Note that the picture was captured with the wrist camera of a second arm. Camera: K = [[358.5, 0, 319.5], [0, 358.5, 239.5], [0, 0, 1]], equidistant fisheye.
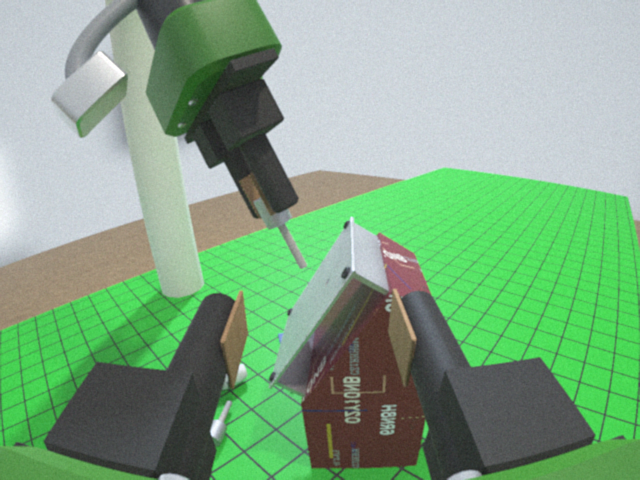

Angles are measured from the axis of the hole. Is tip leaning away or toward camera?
away
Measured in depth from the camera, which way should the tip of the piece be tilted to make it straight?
Toward the camera
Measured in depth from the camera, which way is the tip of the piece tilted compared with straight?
Away from the camera
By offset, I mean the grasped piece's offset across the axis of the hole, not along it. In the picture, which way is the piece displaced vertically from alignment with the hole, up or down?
Up
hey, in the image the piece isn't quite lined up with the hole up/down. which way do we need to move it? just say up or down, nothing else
down
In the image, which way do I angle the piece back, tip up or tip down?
Tip up
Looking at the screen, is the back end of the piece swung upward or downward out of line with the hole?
upward
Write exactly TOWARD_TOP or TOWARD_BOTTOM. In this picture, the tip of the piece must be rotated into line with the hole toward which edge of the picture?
TOWARD_TOP
